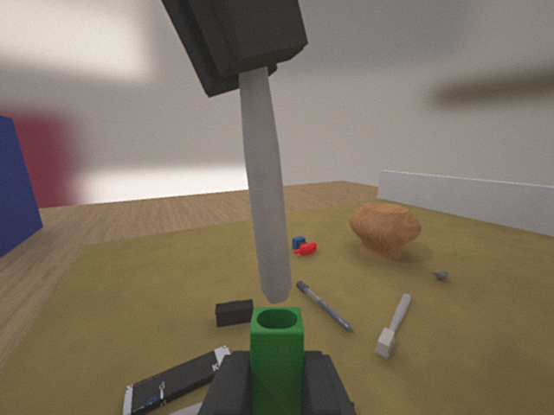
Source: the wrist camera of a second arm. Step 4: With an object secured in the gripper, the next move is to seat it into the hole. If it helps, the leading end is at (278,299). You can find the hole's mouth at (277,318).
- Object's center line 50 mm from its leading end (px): (258,117)
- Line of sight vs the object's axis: 58°
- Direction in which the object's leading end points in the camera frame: [0.10, 0.98, 0.16]
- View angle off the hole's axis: 56°
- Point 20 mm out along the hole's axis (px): (277,256)
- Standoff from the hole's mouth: 9 mm
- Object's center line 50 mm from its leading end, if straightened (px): (278,118)
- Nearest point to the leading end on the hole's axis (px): (277,291)
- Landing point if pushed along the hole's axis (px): (278,327)
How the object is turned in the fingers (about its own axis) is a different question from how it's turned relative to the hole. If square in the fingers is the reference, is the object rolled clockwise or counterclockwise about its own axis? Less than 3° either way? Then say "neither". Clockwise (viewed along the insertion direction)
Clockwise
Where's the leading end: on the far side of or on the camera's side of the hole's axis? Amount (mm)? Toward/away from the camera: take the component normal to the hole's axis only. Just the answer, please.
Camera's side, 4 mm
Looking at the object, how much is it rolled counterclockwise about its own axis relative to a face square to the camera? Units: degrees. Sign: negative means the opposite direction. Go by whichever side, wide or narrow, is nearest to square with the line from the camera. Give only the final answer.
18
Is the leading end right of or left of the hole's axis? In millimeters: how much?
0 mm
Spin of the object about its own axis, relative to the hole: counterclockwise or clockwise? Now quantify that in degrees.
Counterclockwise, 22°
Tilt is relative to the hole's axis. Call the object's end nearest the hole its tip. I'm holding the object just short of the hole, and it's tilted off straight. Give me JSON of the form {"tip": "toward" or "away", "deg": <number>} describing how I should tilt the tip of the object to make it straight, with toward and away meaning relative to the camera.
{"tip": "toward", "deg": 2}
